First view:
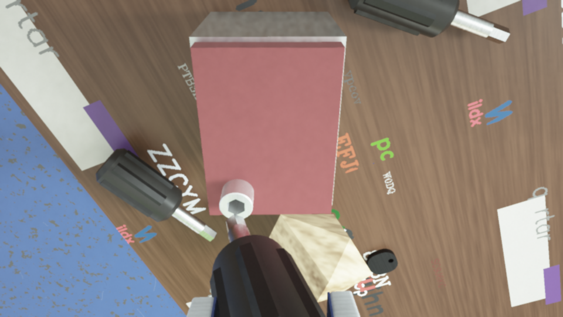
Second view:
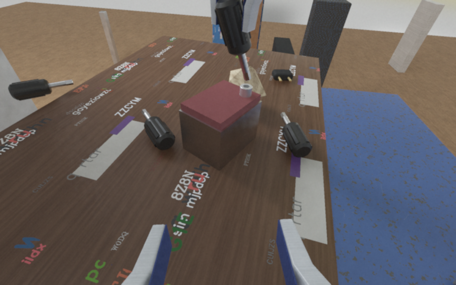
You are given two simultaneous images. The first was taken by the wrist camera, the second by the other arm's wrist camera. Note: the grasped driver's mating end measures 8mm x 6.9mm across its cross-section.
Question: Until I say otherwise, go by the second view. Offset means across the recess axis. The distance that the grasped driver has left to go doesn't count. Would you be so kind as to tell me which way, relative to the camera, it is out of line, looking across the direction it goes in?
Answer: Away from the camera
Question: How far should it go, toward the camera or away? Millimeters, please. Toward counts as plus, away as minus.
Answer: +1.6 mm
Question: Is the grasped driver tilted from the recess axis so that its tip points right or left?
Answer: right
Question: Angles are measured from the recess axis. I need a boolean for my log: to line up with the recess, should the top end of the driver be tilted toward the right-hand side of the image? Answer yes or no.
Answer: yes
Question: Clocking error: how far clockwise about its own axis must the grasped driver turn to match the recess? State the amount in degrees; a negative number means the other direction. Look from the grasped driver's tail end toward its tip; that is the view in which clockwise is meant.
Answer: 2
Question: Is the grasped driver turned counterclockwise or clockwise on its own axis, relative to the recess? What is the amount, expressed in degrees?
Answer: 2 degrees counterclockwise
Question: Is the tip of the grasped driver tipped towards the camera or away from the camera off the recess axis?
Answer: away
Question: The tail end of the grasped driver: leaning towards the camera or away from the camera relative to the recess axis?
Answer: towards
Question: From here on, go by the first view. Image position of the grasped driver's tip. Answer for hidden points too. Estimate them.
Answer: (234, 222)
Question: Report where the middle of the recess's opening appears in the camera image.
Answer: (236, 207)
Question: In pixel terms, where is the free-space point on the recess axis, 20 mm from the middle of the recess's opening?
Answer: (231, 240)
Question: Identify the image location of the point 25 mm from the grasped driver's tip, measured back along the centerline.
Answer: (245, 253)
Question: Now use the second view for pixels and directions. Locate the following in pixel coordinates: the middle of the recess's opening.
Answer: (246, 86)
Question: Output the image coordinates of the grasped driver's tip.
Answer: (247, 79)
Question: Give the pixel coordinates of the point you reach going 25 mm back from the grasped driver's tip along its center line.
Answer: (242, 58)
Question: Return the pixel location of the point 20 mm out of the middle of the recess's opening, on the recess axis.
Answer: (248, 69)
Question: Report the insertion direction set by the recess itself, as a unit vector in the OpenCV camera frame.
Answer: [-0.05, 0.75, 0.66]
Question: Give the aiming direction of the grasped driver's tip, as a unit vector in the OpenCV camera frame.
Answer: [0.29, 0.68, 0.67]
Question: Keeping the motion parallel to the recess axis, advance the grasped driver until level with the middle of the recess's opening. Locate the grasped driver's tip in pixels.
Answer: (247, 85)
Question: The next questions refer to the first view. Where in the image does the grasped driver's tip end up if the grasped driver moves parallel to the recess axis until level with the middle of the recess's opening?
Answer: (236, 210)
